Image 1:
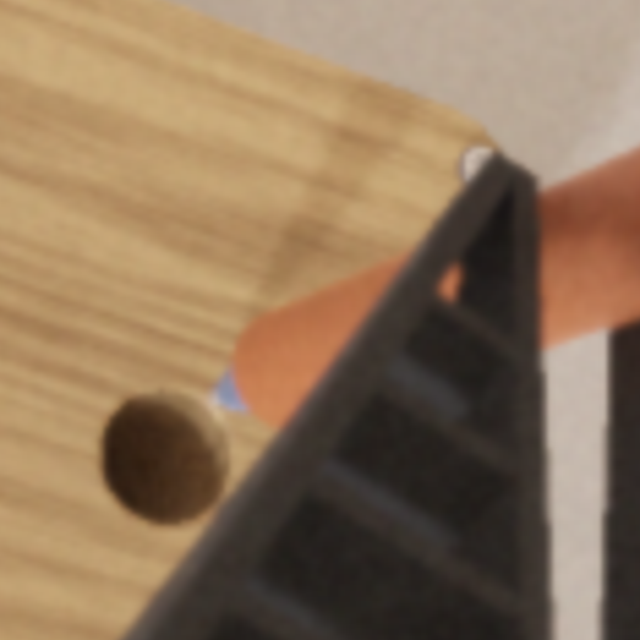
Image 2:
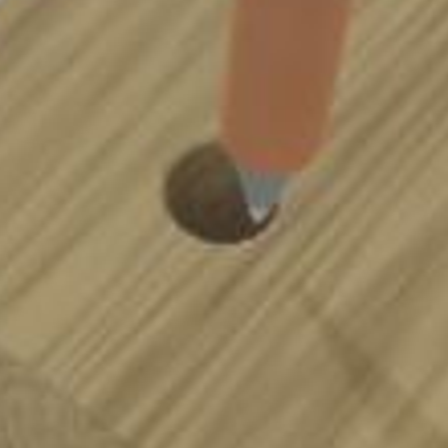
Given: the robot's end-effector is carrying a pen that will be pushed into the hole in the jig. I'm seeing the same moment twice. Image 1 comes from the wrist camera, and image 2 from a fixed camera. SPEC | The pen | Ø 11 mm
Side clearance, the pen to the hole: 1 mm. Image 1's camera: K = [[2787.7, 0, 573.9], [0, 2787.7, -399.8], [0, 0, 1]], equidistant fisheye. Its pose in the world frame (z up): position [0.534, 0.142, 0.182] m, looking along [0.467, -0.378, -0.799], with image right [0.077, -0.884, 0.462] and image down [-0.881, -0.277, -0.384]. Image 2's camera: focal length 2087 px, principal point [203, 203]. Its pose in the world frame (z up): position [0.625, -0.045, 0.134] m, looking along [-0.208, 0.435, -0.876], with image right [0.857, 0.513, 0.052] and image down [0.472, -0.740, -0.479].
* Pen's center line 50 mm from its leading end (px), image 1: [437, 313]
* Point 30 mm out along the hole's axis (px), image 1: [285, 416]
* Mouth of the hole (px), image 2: [223, 190]
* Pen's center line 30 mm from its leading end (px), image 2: [281, 69]
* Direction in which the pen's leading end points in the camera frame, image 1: [-0.46, 0.38, 0.80]
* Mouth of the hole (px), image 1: [167, 456]
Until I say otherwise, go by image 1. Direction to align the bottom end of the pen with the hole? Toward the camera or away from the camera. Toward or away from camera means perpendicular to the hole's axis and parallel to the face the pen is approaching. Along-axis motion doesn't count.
Toward
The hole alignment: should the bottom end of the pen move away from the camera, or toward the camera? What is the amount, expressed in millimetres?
Toward, 5.1 mm
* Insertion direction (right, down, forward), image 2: [-0.05, 0.48, 0.88]
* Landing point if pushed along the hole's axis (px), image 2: [255, 233]
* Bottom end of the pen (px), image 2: [257, 217]
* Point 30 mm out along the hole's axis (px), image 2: [241, 42]
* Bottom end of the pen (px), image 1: [214, 398]
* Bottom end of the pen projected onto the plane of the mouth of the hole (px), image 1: [201, 403]
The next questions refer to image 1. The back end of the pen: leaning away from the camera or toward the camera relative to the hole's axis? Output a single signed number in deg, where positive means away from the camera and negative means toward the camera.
0
